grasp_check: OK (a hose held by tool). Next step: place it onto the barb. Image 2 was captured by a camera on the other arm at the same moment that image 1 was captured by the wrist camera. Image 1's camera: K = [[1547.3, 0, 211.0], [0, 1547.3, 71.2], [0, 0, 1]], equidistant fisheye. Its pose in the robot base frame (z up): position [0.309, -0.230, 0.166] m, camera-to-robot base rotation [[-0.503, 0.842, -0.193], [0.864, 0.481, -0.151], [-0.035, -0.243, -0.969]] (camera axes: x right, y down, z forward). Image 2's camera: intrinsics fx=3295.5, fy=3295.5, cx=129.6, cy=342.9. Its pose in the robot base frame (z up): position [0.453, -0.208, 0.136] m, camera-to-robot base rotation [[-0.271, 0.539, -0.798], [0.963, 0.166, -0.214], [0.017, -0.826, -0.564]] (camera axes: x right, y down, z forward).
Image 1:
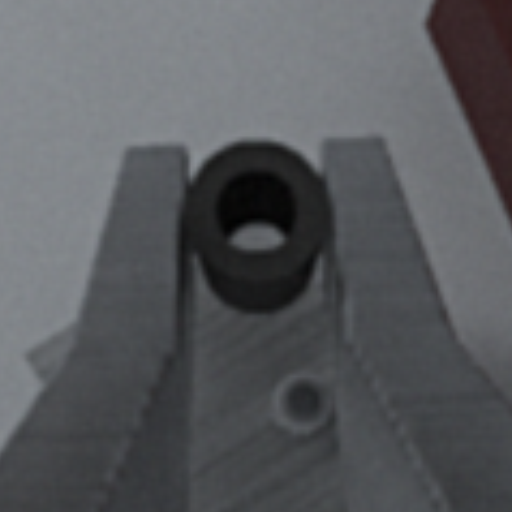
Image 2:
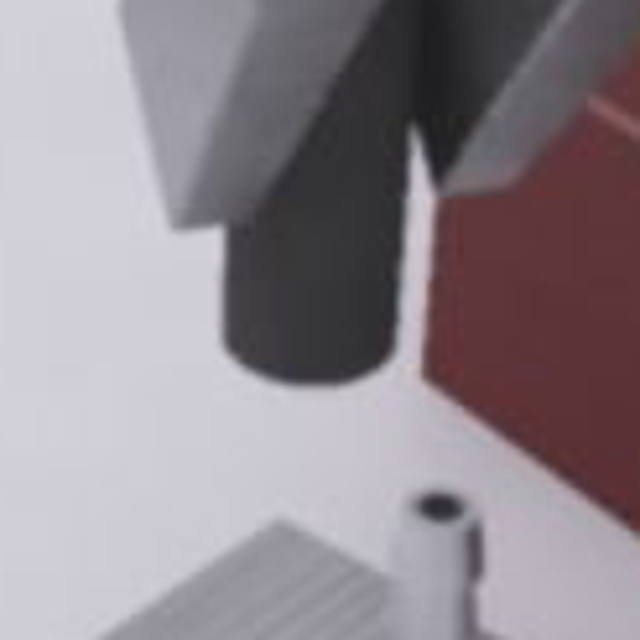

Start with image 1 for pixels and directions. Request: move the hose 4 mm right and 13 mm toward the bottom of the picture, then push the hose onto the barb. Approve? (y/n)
Yes. It's already straight, so go ahead.
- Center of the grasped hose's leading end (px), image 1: x=258, y=257
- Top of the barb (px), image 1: x=303, y=400
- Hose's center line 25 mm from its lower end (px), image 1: x=256, y=216
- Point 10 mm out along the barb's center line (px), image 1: x=306, y=397
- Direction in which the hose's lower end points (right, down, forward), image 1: [0.03, 0.24, 0.97]
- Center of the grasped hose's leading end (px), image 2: x=308, y=340
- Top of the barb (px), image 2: x=441, y=507
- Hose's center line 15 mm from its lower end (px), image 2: x=321, y=121
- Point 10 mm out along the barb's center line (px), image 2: x=454, y=363
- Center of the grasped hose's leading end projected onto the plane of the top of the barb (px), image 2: x=306, y=389
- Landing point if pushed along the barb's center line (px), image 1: x=258, y=262

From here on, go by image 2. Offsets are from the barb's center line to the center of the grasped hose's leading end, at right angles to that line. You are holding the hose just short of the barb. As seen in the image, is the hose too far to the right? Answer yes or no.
No

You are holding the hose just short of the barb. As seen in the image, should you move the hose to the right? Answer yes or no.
Yes
